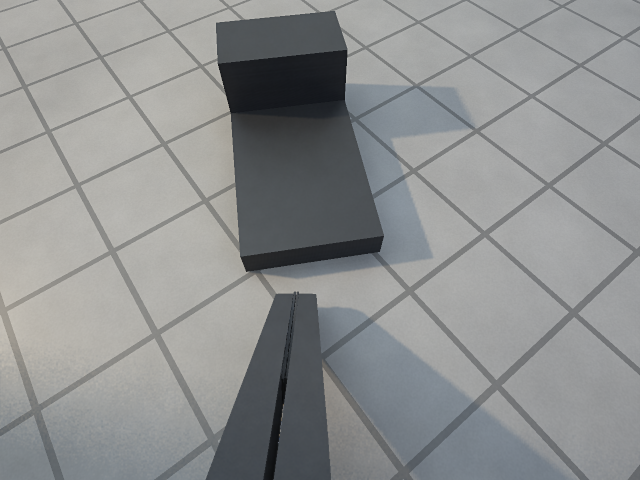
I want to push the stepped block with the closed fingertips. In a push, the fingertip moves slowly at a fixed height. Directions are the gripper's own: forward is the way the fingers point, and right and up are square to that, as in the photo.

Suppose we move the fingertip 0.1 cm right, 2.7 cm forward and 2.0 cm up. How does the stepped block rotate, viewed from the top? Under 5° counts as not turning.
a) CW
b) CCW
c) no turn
c
